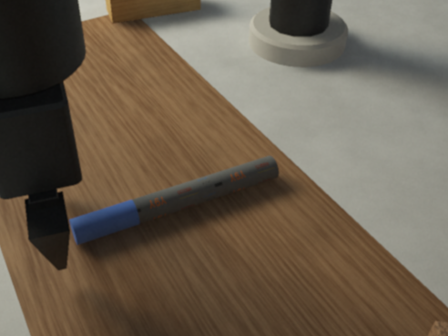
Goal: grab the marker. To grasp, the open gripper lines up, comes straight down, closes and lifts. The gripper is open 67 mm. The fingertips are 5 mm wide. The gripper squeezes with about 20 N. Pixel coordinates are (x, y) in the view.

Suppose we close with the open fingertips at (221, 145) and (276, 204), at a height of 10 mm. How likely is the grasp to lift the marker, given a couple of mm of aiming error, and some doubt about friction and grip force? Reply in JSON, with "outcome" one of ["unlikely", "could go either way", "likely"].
{"outcome": "could go either way"}
